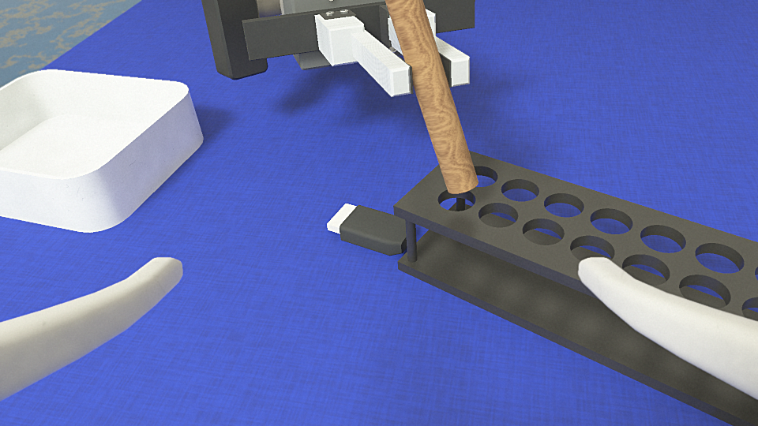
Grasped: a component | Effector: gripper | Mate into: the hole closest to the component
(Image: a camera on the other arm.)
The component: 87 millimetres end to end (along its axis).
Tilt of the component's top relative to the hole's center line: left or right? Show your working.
Tip at (463, 186)
50 mm back along its center line: (429, 81)
If it were straight, that would be at (464, 85)
The difference has a component of 36.0 px left
At about 2.46 px/mm, that's 36.0 / 2.46 = 14.6 mm
Its top leans asin(14.6 / 50) = 17° that way, so its tip points right
Answer: left
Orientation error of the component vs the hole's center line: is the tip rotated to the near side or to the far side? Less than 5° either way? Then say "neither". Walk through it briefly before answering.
If it were straight, the component would be seen about 53° from end-on
It's seen about 68° from end-on
Its top leans 68 - 53 = 15° to the far side, so its tip points to the near side
Answer: near side
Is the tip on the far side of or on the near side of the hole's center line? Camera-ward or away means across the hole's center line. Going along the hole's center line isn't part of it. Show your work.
Tip at (463, 186), hole at (456, 199)
Gap along the axis ≈ 12.3 mm
Pushed straight in, it lands at (462, 207)
Its miss has a component of 7.9 px to the near side
Scale that way ≈ 1.32 px/mm
Offset = 7.9 / 1.32 = 6.0 mm
Answer: near side
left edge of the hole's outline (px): (437, 199)
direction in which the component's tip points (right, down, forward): [0.33, 0.87, 0.37]
